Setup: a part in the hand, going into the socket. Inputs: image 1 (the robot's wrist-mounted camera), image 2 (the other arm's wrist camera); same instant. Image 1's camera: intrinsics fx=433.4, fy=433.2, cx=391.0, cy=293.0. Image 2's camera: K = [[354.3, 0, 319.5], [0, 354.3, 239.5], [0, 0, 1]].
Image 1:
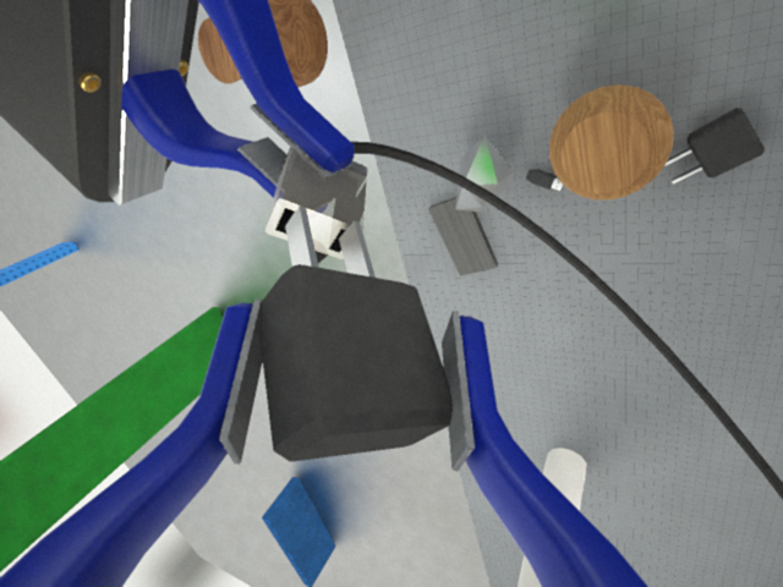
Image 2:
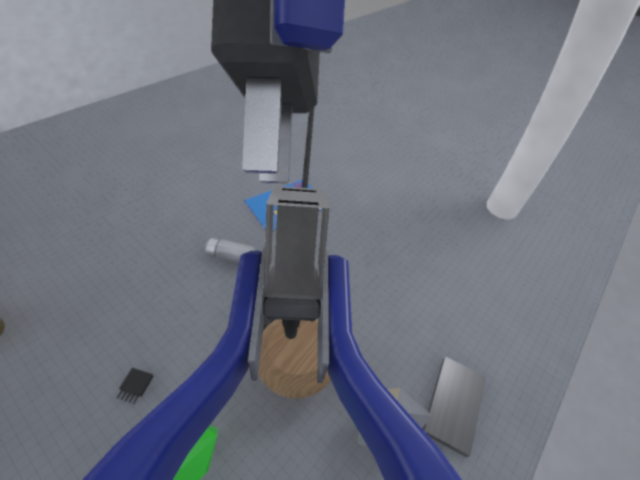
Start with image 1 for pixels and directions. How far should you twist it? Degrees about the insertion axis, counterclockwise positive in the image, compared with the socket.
+7.6
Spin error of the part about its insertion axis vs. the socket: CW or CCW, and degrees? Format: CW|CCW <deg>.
CW 7.6
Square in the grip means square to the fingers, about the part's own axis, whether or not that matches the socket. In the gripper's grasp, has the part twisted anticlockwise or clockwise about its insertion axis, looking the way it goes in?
Clockwise
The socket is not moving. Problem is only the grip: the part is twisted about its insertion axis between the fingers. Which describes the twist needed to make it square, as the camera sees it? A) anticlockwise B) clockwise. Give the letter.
A
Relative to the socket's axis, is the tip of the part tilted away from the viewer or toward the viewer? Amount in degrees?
3.4° toward
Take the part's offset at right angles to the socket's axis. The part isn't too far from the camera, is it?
No, it isn't.
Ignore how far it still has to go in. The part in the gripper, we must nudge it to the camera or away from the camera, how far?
Away from the camera, 6 mm.
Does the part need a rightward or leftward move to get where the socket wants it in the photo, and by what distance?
Leftward, 2 mm
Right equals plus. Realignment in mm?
-2 mm
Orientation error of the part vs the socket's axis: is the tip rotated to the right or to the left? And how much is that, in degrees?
16.7° left
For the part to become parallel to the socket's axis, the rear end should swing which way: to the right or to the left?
left
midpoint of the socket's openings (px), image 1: (313, 231)
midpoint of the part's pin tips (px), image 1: (323, 222)
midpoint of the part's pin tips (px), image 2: (267, 178)
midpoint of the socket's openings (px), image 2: (298, 195)
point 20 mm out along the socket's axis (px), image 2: (305, 89)
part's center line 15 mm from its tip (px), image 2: (271, 103)
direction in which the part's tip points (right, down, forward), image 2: [-0.05, 1.00, 0.02]
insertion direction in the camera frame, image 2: [-0.08, 0.95, 0.31]
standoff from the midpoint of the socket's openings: 3 mm
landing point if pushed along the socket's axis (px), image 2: (267, 193)
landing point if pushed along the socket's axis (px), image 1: (324, 212)
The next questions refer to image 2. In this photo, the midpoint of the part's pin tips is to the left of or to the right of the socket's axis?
left
